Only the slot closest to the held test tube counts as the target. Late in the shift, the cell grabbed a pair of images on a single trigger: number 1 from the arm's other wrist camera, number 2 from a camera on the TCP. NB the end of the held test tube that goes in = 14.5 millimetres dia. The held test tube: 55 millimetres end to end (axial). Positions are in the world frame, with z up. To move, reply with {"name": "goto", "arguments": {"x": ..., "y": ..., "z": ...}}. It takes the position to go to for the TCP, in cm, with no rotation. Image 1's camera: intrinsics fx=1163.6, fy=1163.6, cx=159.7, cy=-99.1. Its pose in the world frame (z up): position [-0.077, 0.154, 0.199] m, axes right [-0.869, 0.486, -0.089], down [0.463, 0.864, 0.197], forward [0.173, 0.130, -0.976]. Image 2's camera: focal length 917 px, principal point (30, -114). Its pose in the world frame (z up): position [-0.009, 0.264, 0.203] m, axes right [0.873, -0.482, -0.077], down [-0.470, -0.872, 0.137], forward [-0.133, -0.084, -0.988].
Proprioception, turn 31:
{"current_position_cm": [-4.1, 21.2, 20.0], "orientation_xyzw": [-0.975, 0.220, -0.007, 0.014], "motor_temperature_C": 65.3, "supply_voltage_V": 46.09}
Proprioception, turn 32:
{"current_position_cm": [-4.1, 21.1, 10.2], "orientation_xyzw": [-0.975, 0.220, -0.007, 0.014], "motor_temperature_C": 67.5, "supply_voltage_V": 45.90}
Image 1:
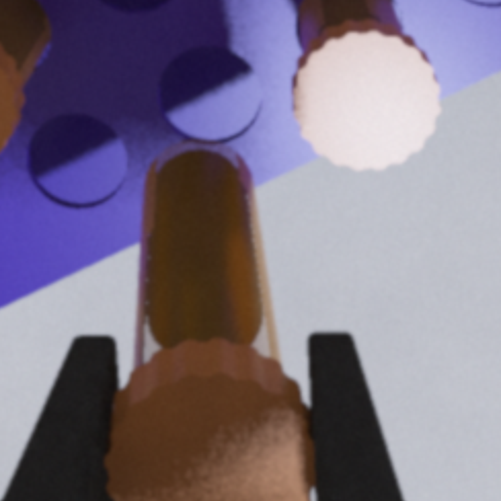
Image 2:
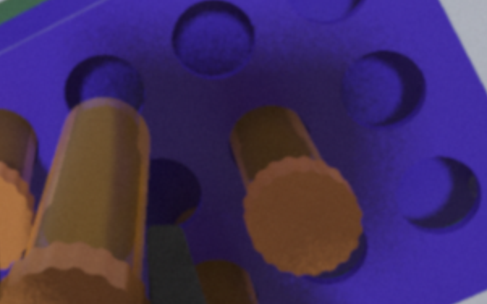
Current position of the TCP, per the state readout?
[-4.1, 21.1, 10.2]

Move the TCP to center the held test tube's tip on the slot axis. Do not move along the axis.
{"name": "goto", "arguments": {"x": -4.2, "y": 20.9, "z": 10.2}}

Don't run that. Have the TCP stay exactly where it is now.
{"name": "goto", "arguments": {"x": -4.1, "y": 21.1, "z": 10.2}}
